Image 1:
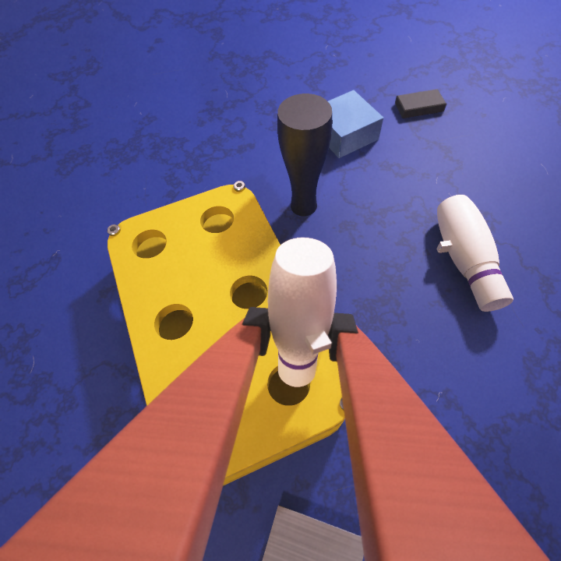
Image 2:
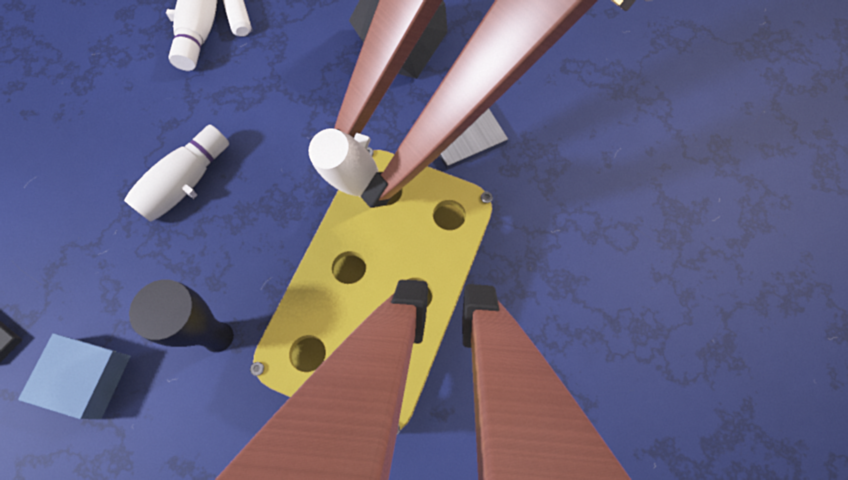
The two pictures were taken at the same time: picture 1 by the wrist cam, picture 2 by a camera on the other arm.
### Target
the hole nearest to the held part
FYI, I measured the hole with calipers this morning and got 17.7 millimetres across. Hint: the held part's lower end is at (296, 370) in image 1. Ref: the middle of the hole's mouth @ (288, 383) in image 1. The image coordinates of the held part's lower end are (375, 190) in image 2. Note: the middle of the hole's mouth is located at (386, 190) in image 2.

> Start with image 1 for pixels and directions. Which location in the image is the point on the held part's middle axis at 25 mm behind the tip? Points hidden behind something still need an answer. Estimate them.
(299, 333)
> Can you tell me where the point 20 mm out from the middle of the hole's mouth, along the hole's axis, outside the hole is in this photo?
(287, 369)
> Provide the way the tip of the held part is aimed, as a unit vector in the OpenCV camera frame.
[-0.01, 0.71, 0.70]
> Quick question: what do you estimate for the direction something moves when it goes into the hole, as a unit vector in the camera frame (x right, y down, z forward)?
[0.04, 0.48, 0.87]
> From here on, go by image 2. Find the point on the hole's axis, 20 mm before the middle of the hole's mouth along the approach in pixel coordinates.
(384, 173)
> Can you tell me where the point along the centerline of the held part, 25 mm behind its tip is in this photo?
(359, 176)
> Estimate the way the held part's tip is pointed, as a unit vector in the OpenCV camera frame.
[0.23, 0.18, 0.96]
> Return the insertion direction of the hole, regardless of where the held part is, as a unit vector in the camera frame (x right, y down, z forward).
[-0.01, 0.34, 0.94]
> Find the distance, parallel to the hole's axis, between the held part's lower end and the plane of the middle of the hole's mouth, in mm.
2 mm
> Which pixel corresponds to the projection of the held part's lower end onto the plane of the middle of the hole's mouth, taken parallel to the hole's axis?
(375, 192)
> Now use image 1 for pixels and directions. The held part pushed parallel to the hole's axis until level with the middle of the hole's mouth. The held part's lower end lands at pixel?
(296, 372)
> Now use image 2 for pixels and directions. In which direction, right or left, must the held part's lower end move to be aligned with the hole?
right
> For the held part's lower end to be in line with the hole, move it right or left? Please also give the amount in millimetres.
6 mm right
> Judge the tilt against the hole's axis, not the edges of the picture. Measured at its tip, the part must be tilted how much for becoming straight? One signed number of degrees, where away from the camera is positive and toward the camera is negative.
-8°
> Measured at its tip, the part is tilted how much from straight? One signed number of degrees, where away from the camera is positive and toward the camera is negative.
+8°
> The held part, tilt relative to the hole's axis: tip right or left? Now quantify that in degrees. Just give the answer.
15° right
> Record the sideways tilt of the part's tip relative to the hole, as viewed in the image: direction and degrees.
Right, 15°
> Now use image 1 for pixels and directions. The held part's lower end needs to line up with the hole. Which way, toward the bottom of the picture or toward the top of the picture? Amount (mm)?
5 mm down
